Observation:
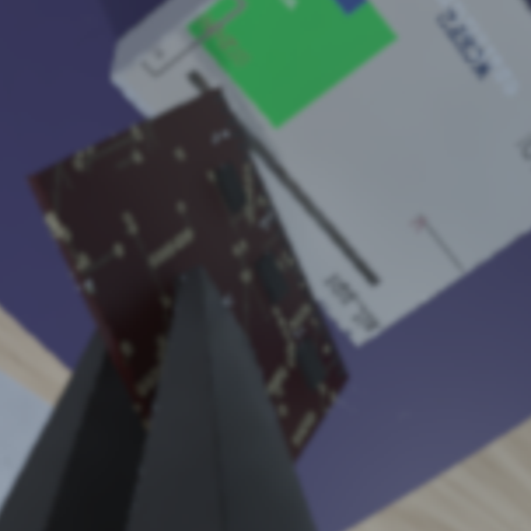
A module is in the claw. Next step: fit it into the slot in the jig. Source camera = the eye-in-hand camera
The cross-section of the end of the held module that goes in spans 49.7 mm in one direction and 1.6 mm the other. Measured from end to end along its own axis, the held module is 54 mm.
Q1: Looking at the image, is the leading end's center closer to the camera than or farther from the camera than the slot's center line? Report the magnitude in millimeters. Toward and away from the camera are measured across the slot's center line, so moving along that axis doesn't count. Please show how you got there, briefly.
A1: Leading end at [283, 235], slot at [289, 184]
Gap along the axis ≈ 12.3 mm
Pushed straight in, it lands at [277, 199]
Its miss has a component of 12.7 px farther from the camera
Scale that way ≈ 5.5 px/mm
Offset = 12.7 / 5.5 = 2.3 mm
So: 2.3 mm farther
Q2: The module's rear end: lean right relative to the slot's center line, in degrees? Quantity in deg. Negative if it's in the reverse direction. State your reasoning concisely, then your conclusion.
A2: Leading end at [283, 235]
50 mm back along its center line: [144, 367]
If it were straight, that would be at [320, 446]
The difference has a component of 157.0 px left
At about 8.87 px/mm, that's 157.0 / 8.87 = 17.7 mm
Its rear end leans asin(17.7 / 50) = 21° that way, so its leading end points right
So: -21
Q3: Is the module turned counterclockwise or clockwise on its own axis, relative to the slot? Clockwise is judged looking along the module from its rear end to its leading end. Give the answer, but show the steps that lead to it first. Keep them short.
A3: Across its leading end, its midline runs from [217, 89] to [344, 375]
Matched to the slot, that would run from [192, 104] to [371, 364]
So it's rolled about 11° clockwise
So: Clockwise
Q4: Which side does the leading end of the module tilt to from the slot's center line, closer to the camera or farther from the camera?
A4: Farther
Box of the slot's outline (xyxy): [185, 68, 382, 288]
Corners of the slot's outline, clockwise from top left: [185, 76], [195, 68], [382, 281], [372, 288]
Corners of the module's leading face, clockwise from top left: [213, 91], [222, 87], [349, 373], [340, 376]
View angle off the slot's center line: 26 degrees
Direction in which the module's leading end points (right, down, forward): [0.40, -0.32, 0.86]
